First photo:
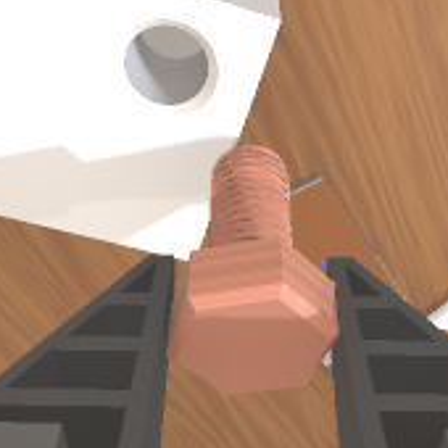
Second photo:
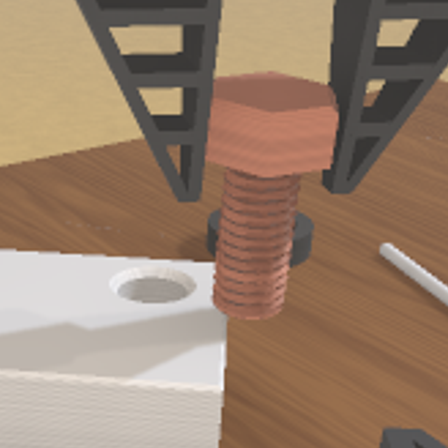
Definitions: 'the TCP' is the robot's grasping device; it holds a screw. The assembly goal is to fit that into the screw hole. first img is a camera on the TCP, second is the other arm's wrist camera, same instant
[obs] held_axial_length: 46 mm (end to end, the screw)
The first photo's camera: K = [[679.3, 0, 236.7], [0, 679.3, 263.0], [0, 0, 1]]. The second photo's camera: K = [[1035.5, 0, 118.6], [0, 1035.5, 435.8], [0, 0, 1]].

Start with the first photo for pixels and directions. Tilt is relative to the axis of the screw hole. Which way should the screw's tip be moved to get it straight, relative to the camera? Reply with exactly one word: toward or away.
away
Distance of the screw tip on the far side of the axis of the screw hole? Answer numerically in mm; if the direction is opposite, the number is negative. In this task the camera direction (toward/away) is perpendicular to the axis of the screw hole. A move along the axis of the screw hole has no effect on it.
19
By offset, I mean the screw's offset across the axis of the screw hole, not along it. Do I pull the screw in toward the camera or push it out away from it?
Pull it in toward the camera, 19 mm.
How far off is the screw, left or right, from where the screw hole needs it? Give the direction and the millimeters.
18 mm right
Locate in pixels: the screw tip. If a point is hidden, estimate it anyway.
[249, 175]
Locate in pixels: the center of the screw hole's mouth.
[165, 71]
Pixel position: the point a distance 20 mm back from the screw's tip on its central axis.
[250, 239]
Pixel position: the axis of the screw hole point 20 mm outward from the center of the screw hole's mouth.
[154, 122]
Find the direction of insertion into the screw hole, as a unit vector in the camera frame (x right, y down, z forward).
[0.01, -0.65, 0.76]
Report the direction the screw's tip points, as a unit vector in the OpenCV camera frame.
[0.00, -0.69, 0.72]
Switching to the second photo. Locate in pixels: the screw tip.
[247, 303]
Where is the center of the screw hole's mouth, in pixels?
[152, 284]
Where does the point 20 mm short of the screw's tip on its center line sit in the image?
[257, 218]
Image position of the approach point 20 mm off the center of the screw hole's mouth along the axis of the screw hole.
[156, 202]
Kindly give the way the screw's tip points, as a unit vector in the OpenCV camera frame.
[-0.03, 0.80, 0.59]
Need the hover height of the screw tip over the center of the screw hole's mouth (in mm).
4 mm
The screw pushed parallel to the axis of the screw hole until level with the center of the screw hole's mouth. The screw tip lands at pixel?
[245, 319]
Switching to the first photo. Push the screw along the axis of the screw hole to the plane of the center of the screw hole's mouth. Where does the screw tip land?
[249, 164]
